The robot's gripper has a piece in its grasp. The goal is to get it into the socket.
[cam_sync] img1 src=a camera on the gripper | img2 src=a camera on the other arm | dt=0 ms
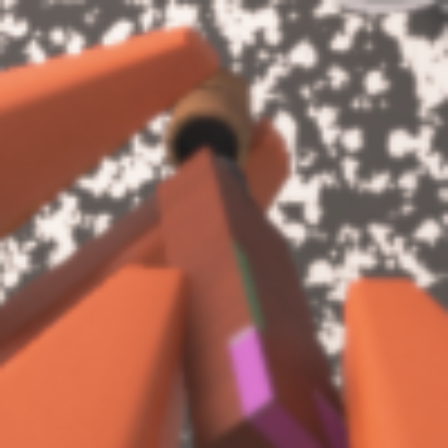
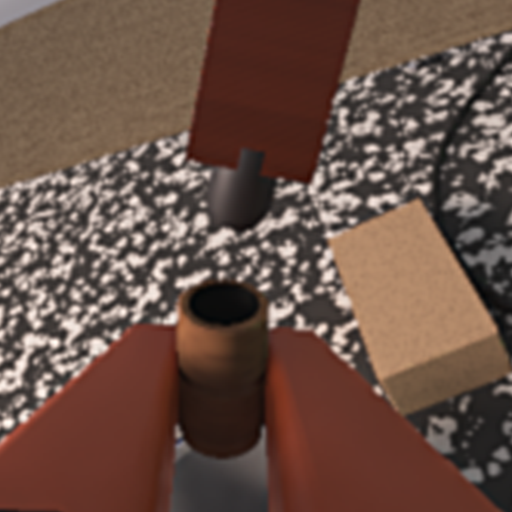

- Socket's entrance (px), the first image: (206, 147)
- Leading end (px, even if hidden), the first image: (212, 178)
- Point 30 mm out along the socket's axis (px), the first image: (187, 233)
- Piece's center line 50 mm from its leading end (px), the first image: (274, 421)
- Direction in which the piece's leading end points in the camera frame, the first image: [-0.12, -0.33, 0.94]
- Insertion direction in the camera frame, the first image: [0.06, -0.25, 0.97]
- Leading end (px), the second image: (234, 220)
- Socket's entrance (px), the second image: (223, 303)
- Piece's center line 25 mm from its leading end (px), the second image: (276, 34)
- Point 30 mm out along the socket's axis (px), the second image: (228, 97)
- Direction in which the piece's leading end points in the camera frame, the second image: [-0.19, 0.92, 0.34]
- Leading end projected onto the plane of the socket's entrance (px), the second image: (232, 297)
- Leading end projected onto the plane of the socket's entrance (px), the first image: (218, 147)
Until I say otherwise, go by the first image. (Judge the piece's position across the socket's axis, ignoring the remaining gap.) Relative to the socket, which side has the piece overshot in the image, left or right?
Right
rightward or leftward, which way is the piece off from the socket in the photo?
rightward
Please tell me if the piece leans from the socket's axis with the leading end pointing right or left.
Left
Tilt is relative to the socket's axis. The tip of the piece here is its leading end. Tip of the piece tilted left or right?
Left
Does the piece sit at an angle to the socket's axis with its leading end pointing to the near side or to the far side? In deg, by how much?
Near side, 3°
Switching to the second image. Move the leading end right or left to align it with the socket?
Left
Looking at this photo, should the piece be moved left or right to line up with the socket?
It should be moved left.
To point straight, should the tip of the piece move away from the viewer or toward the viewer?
away
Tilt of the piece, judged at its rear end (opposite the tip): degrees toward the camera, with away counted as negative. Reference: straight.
-5°
